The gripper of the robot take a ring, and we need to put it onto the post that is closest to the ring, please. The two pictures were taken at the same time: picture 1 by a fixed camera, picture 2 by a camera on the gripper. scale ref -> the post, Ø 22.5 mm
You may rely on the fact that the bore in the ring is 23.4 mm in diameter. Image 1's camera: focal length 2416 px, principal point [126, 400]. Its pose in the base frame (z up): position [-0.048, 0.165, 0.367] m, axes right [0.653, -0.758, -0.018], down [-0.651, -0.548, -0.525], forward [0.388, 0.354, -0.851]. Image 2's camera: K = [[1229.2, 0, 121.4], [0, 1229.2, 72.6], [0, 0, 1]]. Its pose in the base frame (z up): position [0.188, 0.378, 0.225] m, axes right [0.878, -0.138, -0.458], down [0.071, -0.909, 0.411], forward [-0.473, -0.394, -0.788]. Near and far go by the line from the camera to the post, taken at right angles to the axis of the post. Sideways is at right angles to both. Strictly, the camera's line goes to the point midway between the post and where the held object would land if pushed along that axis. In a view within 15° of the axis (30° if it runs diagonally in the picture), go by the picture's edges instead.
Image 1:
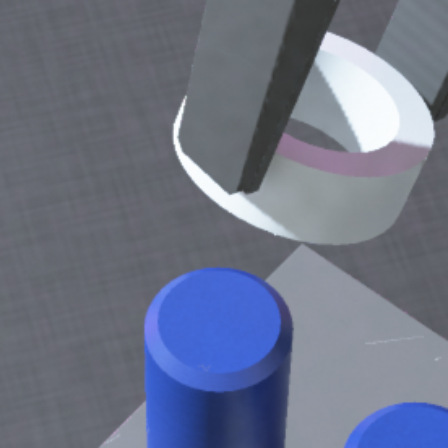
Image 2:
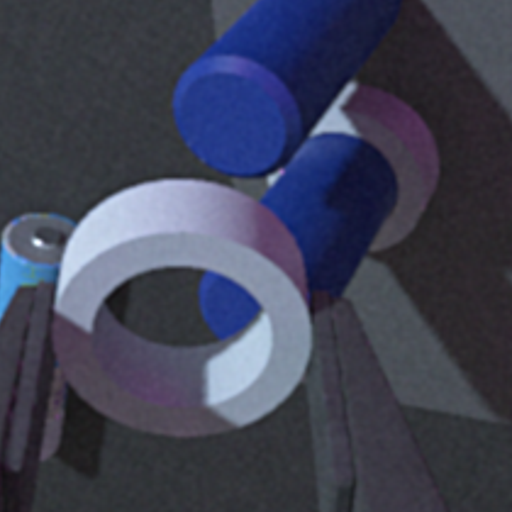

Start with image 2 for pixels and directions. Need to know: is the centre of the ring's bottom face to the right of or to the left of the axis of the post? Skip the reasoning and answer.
Right
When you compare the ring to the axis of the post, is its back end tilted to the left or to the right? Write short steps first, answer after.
Leading end at [182, 281]
10 mm back along its center line: [181, 328]
If it were straight, that would be at [150, 323]
The difference has a component of 26.9 px to the right
At about 7.73 px/mm, that's 26.9 / 7.73 = 3.5 mm
Its back end leans asin(3.5 / 10) = 20° that way, so its leading end points to the left
Answer: Right
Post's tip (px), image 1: [219, 321]
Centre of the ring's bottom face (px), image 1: [288, 165]
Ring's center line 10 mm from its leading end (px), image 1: [312, 108]
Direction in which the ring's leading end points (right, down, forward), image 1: [-0.29, 0.70, 0.65]
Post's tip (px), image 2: [231, 124]
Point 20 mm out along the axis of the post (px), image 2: [179, 183]
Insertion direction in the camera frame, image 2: [0.46, -0.41, 0.79]
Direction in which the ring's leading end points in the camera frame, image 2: [0.06, -0.46, 0.88]
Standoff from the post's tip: 36.0 mm
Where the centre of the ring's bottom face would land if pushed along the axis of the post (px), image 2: [276, 159]
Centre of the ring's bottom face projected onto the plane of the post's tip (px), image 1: [278, 310]
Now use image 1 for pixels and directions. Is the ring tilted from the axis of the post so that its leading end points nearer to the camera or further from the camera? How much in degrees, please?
Nearer, 17 degrees
